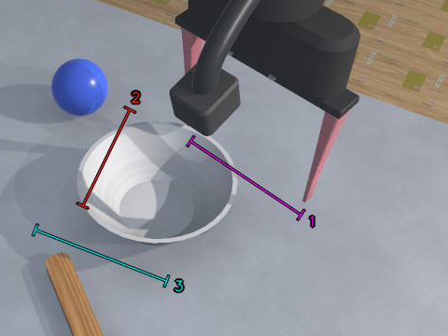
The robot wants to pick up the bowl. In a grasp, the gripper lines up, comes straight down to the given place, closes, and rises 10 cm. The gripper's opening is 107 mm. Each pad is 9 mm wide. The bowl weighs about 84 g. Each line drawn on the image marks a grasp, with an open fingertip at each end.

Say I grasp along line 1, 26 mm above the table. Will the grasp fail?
Yes
